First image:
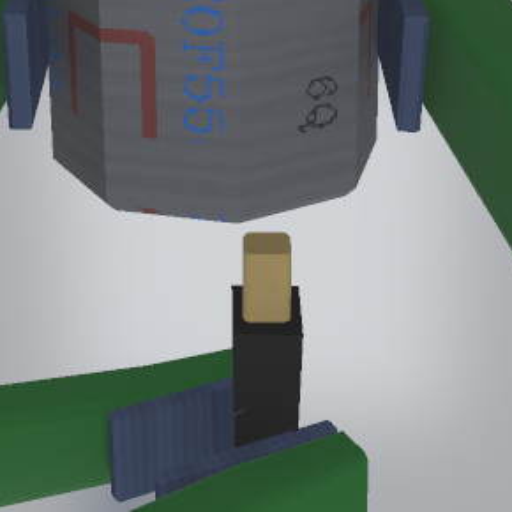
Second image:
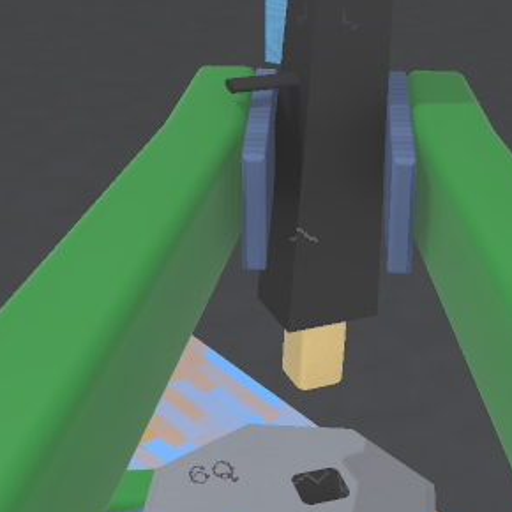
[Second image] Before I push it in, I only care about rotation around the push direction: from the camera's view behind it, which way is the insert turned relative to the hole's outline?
Counterclockwise
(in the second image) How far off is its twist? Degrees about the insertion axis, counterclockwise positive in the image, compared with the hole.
+7
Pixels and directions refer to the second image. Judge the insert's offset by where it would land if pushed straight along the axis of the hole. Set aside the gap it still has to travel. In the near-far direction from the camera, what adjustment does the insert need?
Move it nearer the camera.
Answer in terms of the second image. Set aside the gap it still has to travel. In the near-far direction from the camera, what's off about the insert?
It's too far from the camera.
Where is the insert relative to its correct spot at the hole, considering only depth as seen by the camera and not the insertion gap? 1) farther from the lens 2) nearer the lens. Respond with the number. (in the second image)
1
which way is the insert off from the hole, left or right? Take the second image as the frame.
left
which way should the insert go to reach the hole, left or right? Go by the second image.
right
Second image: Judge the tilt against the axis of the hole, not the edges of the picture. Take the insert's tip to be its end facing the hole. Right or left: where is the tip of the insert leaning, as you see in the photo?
left
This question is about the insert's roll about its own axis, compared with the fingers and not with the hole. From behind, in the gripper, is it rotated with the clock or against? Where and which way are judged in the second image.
against
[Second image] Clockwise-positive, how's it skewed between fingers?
-27°
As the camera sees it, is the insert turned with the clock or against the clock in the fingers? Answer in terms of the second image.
against
